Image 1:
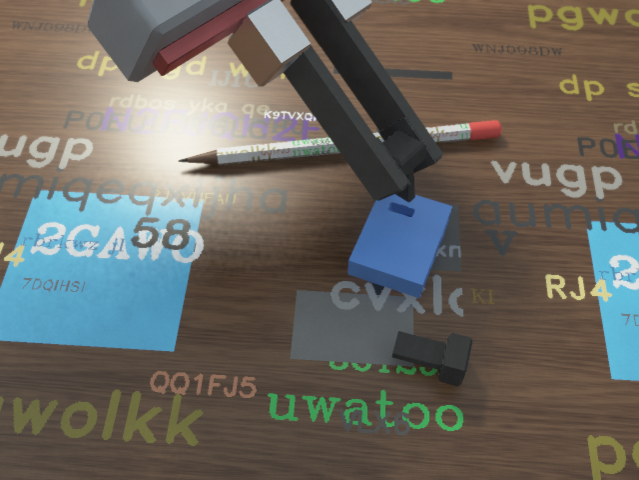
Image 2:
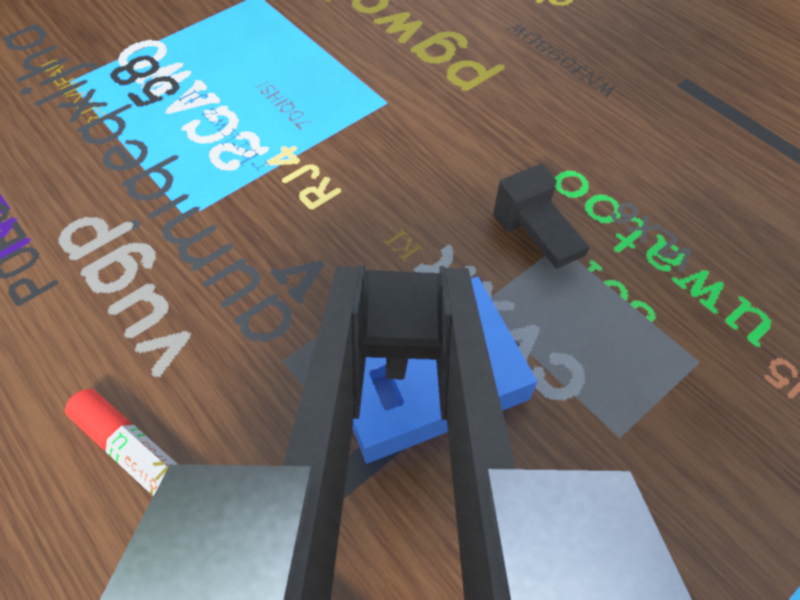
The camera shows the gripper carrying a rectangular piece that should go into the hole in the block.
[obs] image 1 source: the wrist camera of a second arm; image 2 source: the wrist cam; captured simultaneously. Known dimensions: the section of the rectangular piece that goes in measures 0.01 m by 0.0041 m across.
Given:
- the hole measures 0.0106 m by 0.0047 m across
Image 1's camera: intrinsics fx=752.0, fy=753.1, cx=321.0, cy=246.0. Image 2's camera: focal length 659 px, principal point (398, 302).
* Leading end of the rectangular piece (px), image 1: (403, 194)
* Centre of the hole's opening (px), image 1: (401, 209)
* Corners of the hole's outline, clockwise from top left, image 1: (391, 201), (415, 209), (411, 217), (387, 209)
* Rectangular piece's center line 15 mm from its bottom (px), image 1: (401, 168)
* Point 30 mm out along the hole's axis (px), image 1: (408, 162)
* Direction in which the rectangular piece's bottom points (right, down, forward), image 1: [0.13, 0.61, 0.78]
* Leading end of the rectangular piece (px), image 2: (395, 356)
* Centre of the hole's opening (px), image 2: (386, 387)
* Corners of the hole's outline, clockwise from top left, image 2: (368, 371), (387, 364), (404, 403), (385, 411)
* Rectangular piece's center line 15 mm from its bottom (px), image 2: (399, 331)
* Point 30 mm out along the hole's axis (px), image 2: (384, 320)
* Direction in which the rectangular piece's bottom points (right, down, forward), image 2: [-0.05, 0.40, 0.92]
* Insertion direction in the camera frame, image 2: [0.00, 0.53, 0.85]
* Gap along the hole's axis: 13.0 mm
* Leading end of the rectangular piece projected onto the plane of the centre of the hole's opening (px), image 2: (395, 383)
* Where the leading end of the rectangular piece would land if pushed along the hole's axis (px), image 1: (400, 213)
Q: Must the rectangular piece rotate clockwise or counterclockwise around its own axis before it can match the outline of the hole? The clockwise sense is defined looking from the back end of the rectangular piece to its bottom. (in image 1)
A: Counterclockwise
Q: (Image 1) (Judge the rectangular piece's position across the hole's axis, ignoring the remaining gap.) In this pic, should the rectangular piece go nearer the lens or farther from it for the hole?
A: Farther
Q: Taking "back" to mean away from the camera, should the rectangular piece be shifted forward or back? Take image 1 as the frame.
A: back
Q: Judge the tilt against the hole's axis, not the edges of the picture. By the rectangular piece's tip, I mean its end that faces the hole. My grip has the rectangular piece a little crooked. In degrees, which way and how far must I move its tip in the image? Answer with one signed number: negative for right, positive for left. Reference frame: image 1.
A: 9°
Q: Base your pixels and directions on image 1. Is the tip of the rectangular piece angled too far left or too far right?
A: Too far right
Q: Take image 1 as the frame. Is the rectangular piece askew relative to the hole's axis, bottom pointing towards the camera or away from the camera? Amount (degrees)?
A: 2° towards
